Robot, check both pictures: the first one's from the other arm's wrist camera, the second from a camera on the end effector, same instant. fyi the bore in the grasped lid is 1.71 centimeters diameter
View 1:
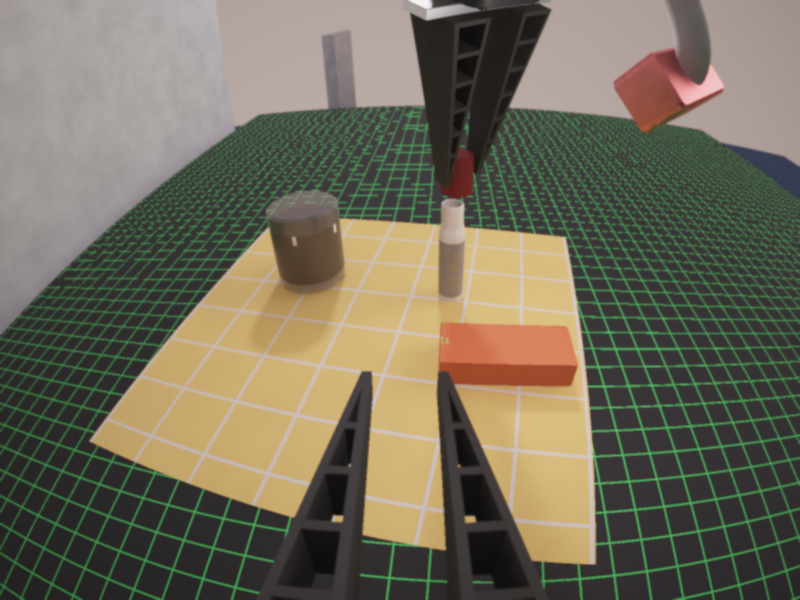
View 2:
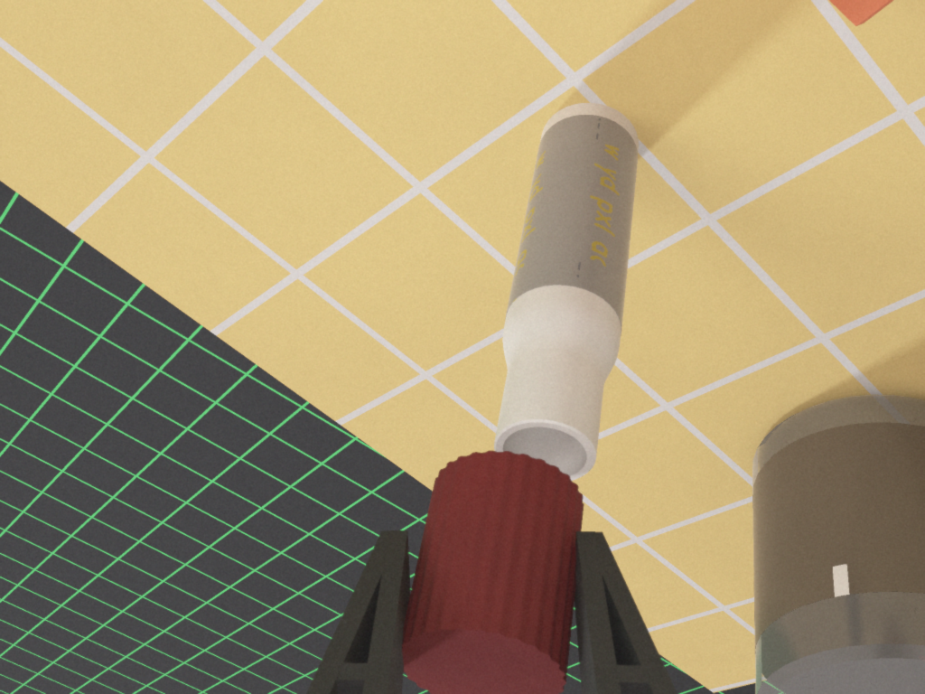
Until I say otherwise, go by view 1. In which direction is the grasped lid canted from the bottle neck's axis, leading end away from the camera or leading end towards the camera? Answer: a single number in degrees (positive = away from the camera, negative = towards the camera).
0
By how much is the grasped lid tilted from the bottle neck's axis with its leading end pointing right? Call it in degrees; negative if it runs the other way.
0
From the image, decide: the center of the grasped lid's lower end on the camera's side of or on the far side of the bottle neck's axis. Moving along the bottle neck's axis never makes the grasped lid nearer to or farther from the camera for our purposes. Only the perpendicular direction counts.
Far side
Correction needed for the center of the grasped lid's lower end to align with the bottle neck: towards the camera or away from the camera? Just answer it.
Towards
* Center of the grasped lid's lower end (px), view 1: (456, 191)
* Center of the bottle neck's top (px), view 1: (452, 203)
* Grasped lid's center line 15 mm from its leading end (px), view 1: (456, 171)
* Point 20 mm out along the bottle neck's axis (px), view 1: (453, 176)
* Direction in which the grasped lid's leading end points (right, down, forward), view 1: [0.05, 0.80, 0.60]
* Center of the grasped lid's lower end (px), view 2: (508, 497)
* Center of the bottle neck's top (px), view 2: (544, 453)
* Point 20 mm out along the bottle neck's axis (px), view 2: (527, 568)
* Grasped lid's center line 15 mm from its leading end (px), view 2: (494, 585)
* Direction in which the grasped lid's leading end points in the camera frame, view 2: [0.16, -0.73, 0.67]
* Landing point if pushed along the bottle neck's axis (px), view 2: (515, 456)
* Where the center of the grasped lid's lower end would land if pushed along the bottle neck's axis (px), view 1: (456, 201)
